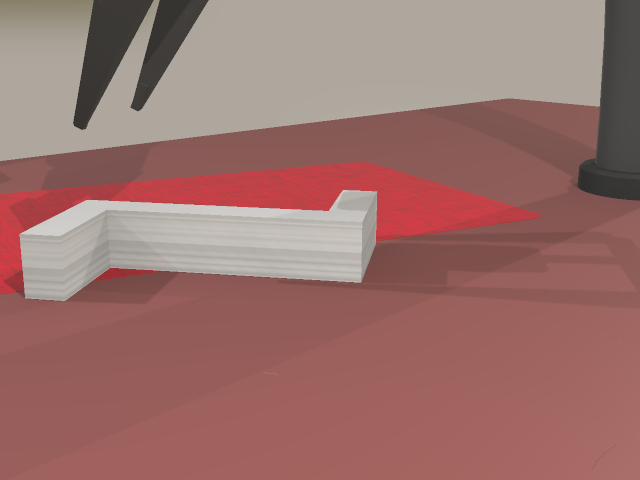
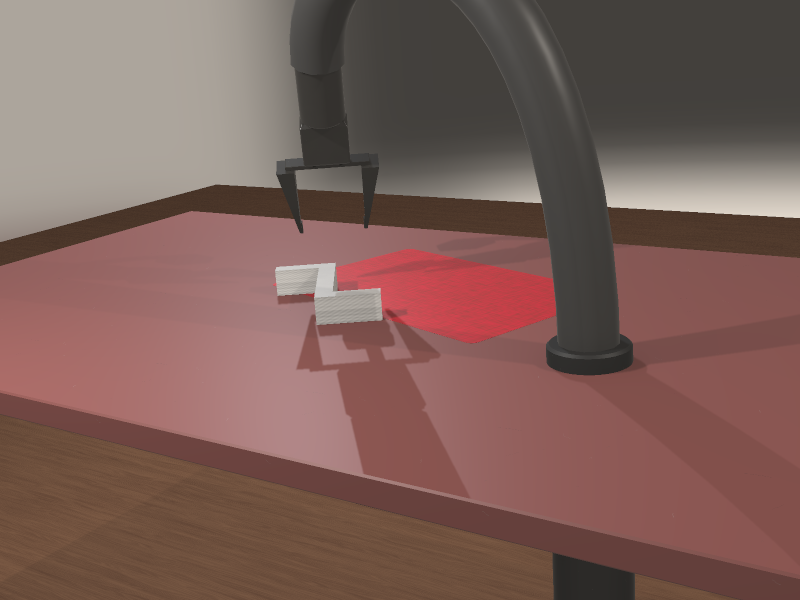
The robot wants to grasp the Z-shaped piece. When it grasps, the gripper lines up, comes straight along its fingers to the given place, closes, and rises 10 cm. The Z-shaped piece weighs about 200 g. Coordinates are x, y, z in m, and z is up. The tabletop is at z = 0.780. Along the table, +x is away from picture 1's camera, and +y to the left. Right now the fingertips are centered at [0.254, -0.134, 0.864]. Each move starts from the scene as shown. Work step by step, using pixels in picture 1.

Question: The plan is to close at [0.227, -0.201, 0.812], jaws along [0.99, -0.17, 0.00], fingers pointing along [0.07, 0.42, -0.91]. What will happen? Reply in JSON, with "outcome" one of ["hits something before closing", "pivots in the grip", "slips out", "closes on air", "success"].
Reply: Open fingertips: [200, 234] and [240, 200]
Their height above the table: 0.032 m
Way in: clear.
The fingers overlap it by 0.004 m from their tips.
Width at the pads: 0.021 m
Once gripped, the pads press on it head-on.
Weight: about 200 g
Center of mass: [218, 239]
The pads can hold that.
Answer: {"outcome": "success"}

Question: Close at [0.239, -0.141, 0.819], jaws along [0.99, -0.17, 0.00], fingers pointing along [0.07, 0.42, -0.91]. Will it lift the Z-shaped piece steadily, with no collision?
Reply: Open fingertips: [90, 215] and [146, 185]
Their height above the table: 0.039 m
Way in: clear.
Between the pads: nothing. They close 0.003 m short of it.
Answer: No
